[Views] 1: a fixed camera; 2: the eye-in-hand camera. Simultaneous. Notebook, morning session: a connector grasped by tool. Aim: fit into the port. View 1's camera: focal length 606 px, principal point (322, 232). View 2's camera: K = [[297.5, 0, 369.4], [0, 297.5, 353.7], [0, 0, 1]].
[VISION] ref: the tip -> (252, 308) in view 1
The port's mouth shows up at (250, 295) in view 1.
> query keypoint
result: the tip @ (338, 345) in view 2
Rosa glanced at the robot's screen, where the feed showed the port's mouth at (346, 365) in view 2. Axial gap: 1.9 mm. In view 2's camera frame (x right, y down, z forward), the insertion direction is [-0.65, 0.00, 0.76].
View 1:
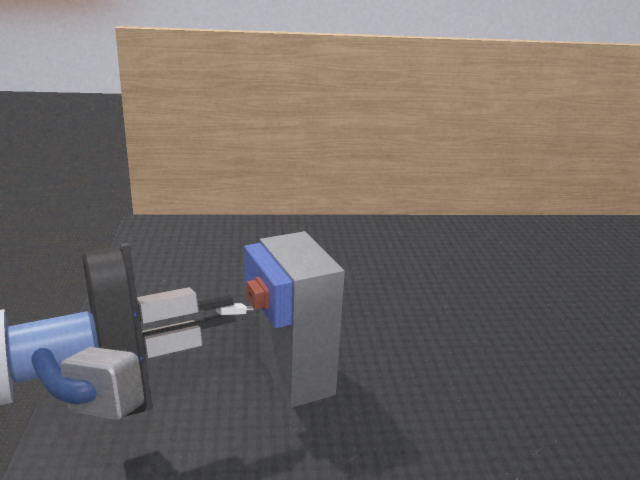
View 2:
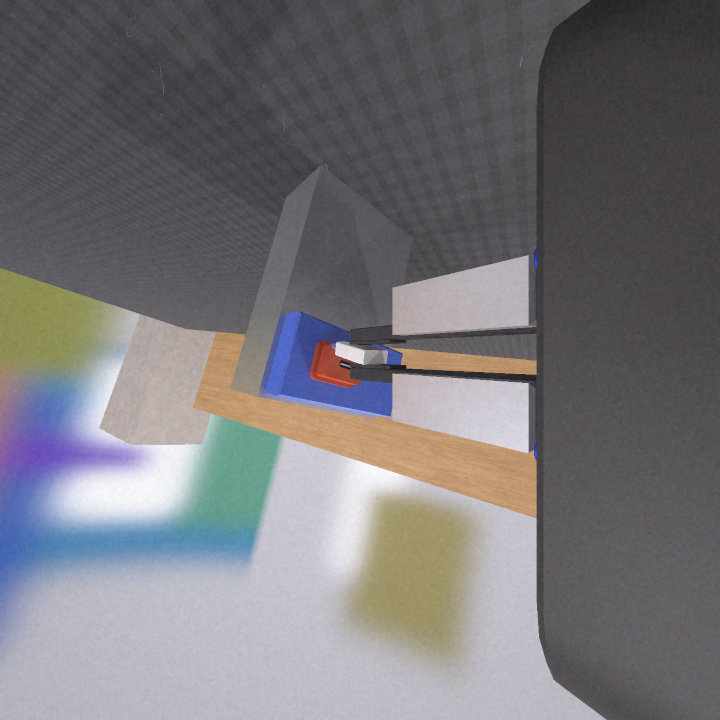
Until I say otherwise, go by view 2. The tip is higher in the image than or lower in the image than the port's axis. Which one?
Higher
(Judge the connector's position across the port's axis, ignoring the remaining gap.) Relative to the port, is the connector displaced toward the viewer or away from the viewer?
Toward the viewer
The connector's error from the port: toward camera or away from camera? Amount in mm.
Toward camera, 6.2 mm.
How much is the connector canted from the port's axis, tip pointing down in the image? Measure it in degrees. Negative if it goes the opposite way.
-11
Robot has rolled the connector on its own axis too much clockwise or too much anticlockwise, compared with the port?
anticlockwise
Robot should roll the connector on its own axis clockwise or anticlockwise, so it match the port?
clockwise
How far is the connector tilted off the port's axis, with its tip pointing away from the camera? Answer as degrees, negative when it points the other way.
4
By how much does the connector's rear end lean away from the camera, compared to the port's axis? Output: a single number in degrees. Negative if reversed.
-4
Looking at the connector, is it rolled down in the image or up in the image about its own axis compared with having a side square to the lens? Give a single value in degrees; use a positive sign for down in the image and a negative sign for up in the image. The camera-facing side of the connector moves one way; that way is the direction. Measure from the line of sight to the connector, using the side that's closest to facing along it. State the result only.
14
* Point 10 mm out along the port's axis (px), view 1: (239, 297)
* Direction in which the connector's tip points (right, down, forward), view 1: [0.87, 0.02, 0.49]
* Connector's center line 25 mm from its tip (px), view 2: (370, 355)
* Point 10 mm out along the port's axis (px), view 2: (359, 365)
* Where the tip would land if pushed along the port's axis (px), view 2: (336, 345)
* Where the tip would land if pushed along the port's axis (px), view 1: (254, 307)
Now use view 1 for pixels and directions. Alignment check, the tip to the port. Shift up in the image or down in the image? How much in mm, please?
Up, 10.8 mm
